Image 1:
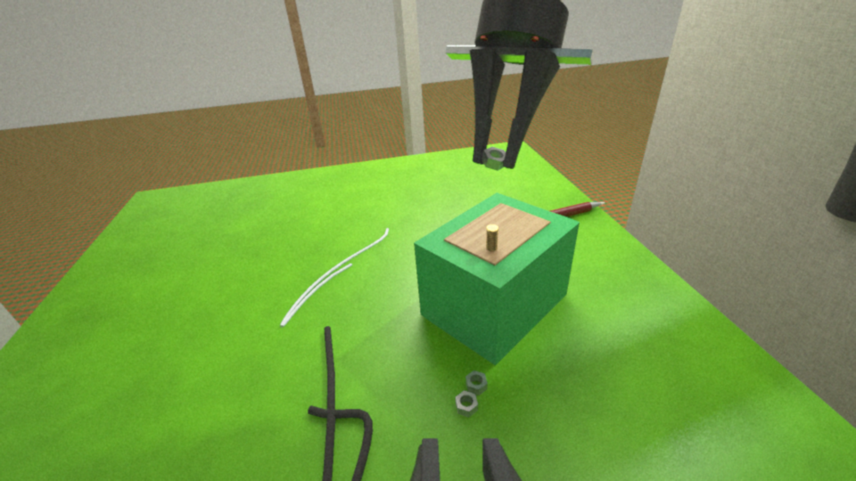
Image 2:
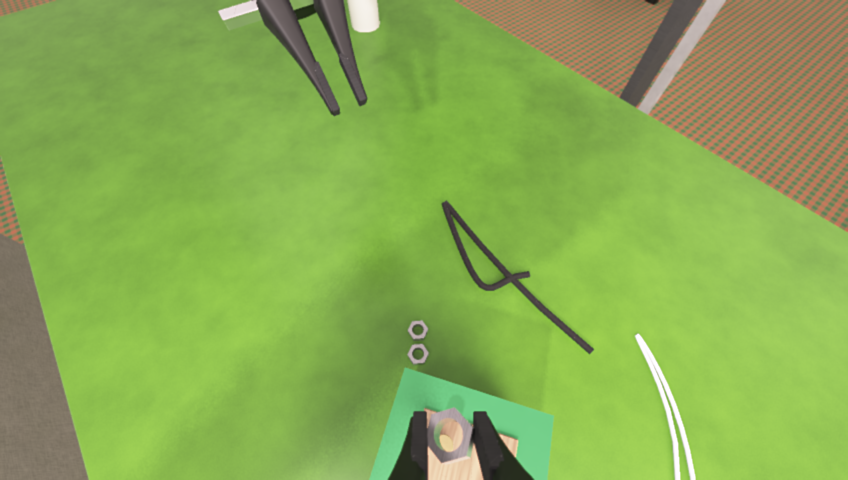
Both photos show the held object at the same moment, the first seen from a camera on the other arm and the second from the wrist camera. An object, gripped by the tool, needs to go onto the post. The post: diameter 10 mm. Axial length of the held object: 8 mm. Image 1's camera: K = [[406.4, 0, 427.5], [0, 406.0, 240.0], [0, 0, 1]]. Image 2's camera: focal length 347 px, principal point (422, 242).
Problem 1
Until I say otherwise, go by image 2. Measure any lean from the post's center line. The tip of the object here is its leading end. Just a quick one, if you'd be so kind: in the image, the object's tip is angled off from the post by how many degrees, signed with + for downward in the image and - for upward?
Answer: +4.7°

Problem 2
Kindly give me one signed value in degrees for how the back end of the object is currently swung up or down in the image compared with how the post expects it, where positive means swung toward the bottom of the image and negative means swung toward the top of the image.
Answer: -4.7°

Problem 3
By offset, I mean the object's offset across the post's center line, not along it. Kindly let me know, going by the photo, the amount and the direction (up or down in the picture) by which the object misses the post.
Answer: Up, 2.4 mm

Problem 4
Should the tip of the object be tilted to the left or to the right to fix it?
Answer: The tip should be tilted to the left.

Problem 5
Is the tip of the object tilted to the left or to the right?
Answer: The tip is tilted to the right.
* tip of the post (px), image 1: (492, 227)
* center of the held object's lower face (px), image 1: (493, 163)
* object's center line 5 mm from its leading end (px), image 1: (495, 157)
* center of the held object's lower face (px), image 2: (453, 437)
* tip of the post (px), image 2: (443, 444)
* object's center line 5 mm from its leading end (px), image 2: (450, 435)
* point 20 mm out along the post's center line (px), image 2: (446, 444)
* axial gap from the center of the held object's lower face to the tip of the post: 57.1 mm
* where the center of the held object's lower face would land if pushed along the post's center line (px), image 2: (444, 439)
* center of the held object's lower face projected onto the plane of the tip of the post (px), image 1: (490, 228)
